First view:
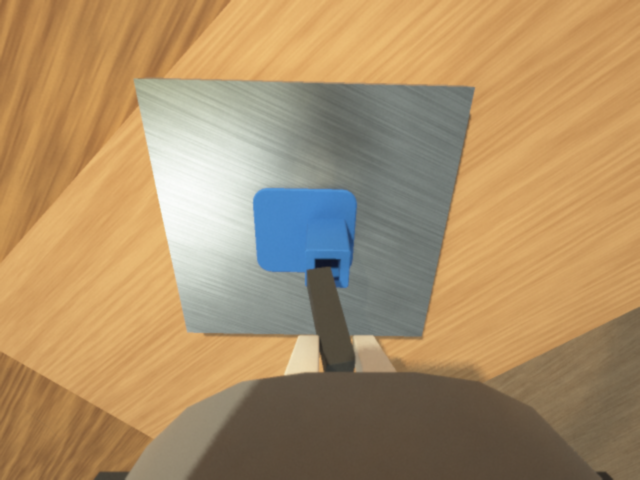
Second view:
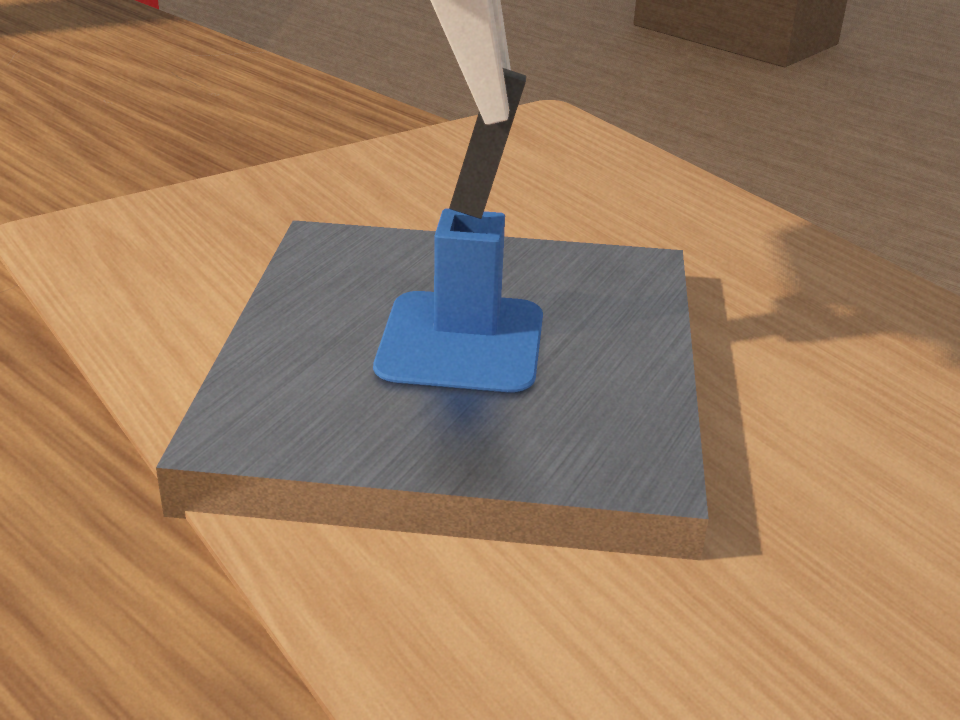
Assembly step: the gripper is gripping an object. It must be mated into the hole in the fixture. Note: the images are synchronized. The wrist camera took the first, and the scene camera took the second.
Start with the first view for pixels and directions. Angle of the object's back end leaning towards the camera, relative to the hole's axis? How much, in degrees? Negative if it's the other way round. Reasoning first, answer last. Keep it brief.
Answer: Leading end at (318, 275)
30 mm back along its center line: (333, 339)
If it were straight, that would be at (317, 326)
The difference has a component of 17.2 px further from the camera
At about 2.23 px/mm, that's 17.2 / 2.23 = 7.7 mm
Its back end leans asin(7.7 / 30) = 15° that way, so its leading end points nearer to the camera
=> -15
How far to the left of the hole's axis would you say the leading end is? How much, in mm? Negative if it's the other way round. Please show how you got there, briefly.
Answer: Leading end at (318, 275), hole at (327, 269)
Gap along the axis ≈ 6.4 mm
Pushed straight in, it lands at (318, 267)
Its miss has a component of 9.0 px to the left
Scale that way ≈ 2.33 px/mm
Offset = 9.0 / 2.33 = 3.9 mm
=> +3.9
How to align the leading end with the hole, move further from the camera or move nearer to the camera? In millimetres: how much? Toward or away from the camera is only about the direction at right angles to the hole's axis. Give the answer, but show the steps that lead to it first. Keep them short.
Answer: The first view: leading end at (318, 275), hole at (327, 269)
The second view: leading end at (466, 209), hole at (470, 224)
Let g be the gap along the axis, d the offset away from the first view's camera, and s the offset to the right in the first view
s ≈ -3.9 mm
In the first view it looks 2.4 mm out along the axis: 0.54 g + 0.84 d + 0.02 s = 2.4
In the second view it looks 4.1 mm out along the axis: 0.9 g - 0.03 d + 0.44 s = 4.1
Solving: g = 6.4 mm, d = -1.2 mm
=> further, 1.2 mm
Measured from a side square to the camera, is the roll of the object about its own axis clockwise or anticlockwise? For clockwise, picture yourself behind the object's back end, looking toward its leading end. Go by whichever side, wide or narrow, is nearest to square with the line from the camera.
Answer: clockwise
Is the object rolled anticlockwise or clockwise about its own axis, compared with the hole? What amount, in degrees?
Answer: anticlockwise, 1 degree
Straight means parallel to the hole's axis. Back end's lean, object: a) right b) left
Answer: a
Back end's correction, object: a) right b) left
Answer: b
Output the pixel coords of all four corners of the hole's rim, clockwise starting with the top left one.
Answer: (314, 258), (340, 258), (339, 280), (314, 280)
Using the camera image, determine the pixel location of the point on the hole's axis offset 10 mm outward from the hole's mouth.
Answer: (327, 283)
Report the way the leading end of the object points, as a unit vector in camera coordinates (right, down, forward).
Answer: [-0.18, -0.67, 0.72]
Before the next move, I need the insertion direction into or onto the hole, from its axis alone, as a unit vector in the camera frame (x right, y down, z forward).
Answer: [0.00, -0.46, 0.89]
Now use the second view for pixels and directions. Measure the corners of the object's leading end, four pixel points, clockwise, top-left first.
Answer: (451, 200), (483, 210), (481, 219), (448, 209)
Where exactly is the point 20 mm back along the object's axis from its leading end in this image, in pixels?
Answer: (486, 144)
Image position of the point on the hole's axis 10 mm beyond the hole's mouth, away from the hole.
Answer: (471, 193)
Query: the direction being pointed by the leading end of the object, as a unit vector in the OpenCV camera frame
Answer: [-0.30, 0.87, 0.39]
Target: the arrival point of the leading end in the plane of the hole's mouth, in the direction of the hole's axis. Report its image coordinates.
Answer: (465, 229)
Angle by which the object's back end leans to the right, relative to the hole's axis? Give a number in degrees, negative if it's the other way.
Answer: +16
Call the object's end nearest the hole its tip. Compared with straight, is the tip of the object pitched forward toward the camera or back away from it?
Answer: The tip is pitched forward toward the camera.
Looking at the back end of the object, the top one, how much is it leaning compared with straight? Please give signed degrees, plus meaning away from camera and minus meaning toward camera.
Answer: +9°
